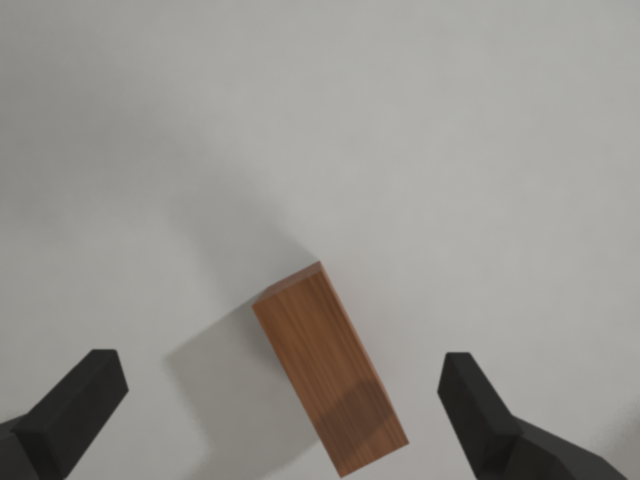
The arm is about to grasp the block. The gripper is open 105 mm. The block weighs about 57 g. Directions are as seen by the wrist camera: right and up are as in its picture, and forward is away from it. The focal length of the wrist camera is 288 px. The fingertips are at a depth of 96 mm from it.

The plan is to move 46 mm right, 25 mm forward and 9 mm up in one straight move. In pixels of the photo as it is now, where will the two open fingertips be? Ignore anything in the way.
(276, 321) and (524, 323)

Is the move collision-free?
No

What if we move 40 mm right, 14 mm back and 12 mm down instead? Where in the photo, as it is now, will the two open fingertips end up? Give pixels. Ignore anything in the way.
(232, 434) and (598, 436)

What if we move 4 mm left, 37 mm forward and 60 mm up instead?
(170, 202) and (399, 205)

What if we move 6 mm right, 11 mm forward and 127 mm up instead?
(159, 13) and (442, 21)

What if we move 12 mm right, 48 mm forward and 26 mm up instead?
(213, 275) and (424, 277)
